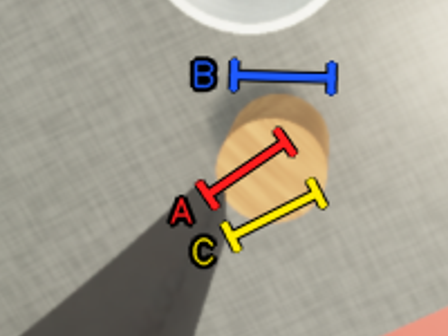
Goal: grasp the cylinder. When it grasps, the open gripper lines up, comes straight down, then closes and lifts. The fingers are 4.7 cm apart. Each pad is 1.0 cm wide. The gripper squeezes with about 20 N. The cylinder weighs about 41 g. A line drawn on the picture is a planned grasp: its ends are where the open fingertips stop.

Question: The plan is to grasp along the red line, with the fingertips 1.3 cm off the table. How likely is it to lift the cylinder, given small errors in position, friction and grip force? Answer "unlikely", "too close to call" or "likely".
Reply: unlikely
